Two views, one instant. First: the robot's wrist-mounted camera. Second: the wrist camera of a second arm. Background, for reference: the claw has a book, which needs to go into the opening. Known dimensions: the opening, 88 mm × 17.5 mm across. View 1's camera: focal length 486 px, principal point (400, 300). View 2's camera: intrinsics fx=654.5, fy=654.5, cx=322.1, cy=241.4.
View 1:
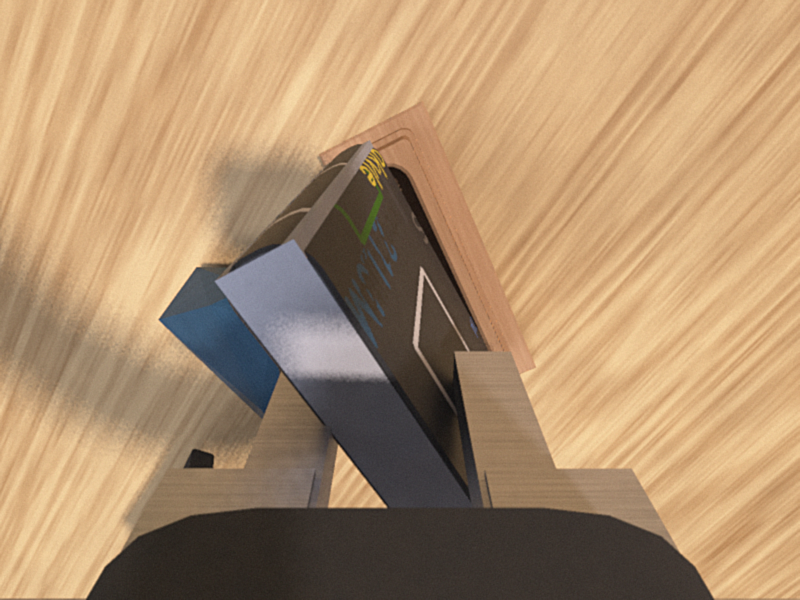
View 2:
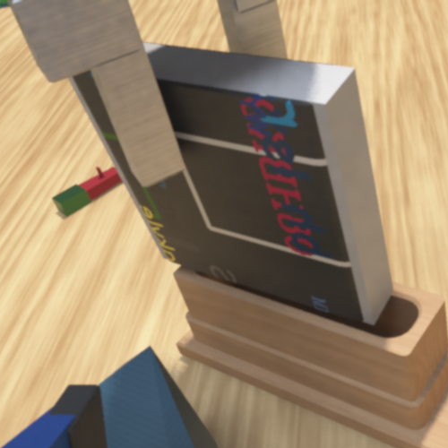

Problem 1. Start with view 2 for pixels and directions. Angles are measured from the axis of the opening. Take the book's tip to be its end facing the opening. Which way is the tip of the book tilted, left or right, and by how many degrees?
Right, 2.0 degrees
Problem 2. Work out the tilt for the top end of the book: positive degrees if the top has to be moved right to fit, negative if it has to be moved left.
+2.0°
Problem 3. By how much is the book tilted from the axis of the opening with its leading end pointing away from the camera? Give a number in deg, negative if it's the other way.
6.9
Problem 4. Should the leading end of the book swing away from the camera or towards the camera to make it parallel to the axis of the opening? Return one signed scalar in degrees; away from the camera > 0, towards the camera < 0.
-6.9
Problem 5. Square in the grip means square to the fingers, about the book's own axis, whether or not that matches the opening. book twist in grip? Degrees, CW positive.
-28.9°
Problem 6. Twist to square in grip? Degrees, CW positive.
+28.9°
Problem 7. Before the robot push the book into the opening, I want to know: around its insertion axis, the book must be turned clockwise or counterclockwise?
Clockwise
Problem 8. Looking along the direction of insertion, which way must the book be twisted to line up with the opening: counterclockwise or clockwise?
clockwise
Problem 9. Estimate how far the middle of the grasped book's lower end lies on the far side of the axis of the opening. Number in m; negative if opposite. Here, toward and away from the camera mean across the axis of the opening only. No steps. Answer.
0.0066
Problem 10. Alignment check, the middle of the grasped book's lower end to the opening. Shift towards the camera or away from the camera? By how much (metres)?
Towards, 0.0066 m
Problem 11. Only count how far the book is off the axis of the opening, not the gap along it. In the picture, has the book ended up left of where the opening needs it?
Yes
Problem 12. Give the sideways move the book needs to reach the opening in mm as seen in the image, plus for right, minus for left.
+8.2 mm
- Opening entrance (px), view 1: (432, 291)
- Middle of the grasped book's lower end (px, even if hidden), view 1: (416, 270)
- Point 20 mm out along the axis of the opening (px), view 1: (436, 315)
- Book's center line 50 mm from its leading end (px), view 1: (405, 356)
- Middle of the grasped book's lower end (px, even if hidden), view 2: (269, 272)
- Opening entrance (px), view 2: (297, 285)
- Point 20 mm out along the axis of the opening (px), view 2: (285, 239)
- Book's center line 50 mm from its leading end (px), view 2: (227, 159)
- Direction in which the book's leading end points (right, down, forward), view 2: [0.19, 0.69, 0.70]
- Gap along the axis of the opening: 0.0034 m
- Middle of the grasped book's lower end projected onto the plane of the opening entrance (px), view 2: (271, 280)
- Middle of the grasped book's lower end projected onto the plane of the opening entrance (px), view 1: (415, 266)
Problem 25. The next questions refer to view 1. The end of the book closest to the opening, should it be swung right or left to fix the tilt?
It should be swung left.
